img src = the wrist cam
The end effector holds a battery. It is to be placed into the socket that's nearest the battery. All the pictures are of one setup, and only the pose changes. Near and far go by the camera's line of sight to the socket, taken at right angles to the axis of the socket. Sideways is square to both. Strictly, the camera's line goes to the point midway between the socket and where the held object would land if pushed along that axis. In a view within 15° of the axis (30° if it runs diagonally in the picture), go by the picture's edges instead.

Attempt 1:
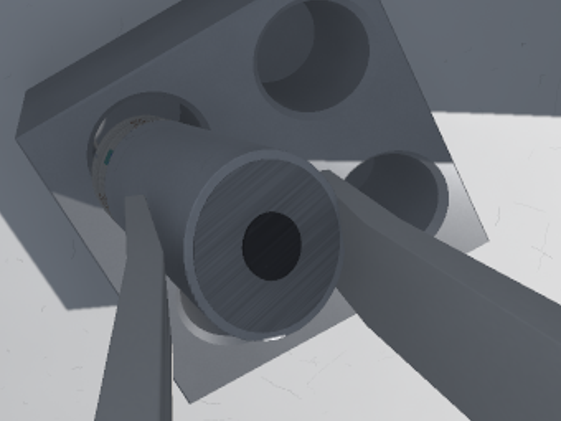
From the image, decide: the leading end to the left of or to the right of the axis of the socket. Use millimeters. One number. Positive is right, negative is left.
-3.8
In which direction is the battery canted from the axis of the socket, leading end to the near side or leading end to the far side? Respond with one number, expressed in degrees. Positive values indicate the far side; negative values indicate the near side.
+9
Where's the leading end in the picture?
(144, 170)
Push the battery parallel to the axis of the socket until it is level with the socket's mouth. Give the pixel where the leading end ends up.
(141, 162)

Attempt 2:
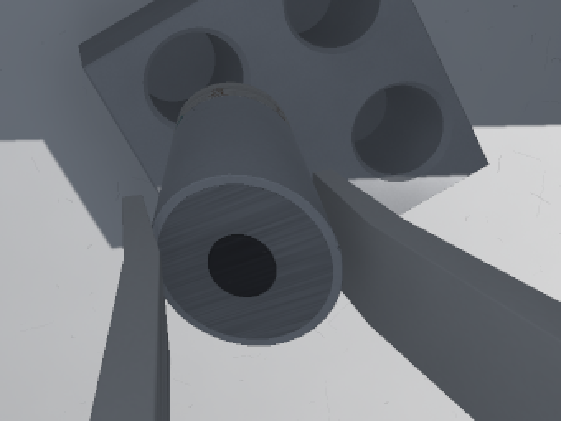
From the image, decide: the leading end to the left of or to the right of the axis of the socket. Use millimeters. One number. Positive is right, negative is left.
+1.3
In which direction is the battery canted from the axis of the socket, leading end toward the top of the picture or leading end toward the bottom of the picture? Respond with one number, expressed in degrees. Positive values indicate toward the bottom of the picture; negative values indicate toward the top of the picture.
-1
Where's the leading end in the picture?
(231, 135)
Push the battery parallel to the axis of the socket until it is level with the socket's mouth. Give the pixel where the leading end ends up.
(200, 102)

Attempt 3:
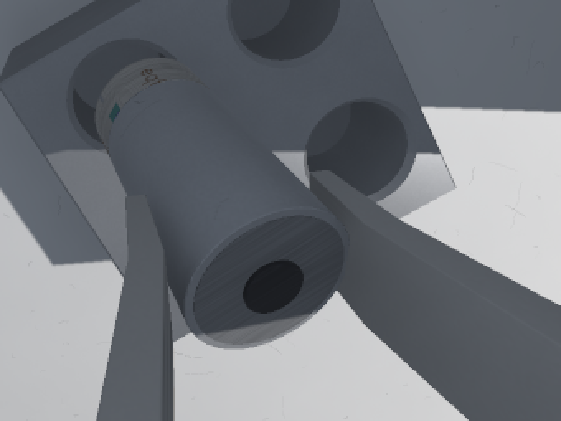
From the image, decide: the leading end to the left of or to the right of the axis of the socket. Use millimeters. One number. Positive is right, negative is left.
+4.5
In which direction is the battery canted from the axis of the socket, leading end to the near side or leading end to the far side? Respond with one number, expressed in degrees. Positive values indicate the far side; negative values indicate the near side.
-14
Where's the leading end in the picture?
(149, 108)
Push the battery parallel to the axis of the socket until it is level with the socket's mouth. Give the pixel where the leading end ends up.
(141, 92)

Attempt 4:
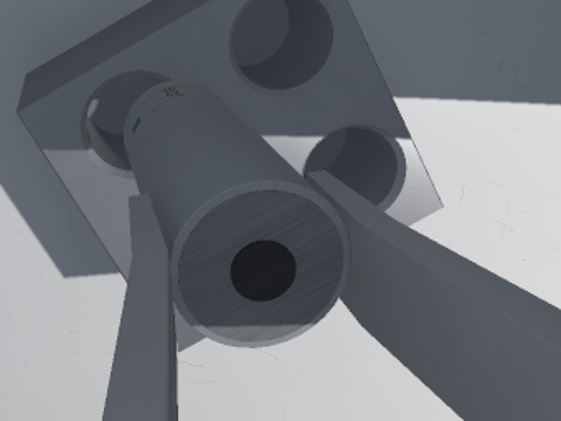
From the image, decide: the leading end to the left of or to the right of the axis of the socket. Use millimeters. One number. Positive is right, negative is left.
+10.6
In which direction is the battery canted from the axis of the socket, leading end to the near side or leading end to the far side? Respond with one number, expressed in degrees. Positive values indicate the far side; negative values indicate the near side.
0
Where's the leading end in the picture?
(177, 131)
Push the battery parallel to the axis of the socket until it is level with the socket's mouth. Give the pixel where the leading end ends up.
(162, 107)

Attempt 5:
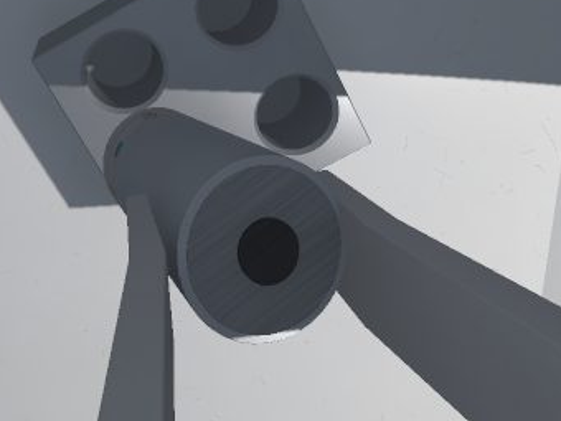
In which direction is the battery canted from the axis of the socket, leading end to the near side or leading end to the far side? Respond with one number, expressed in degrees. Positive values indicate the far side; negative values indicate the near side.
+8
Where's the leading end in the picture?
(156, 161)
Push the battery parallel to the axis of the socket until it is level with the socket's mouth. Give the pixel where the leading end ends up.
(129, 87)

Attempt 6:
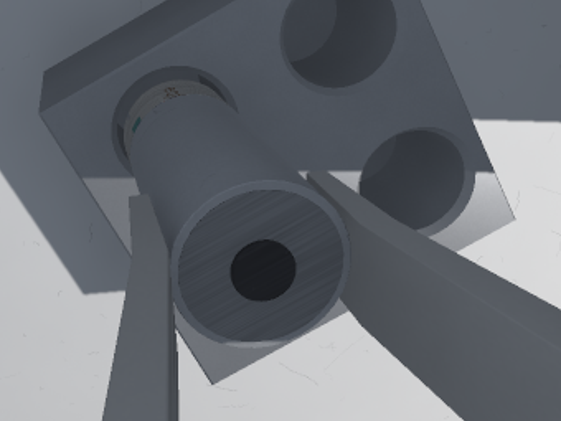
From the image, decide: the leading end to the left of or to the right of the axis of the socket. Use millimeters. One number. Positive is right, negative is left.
0.0
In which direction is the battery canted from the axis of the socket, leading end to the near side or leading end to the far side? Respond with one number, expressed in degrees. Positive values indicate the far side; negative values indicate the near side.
0
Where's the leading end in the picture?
(177, 132)
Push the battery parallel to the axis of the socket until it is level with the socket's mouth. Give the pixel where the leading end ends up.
(175, 128)
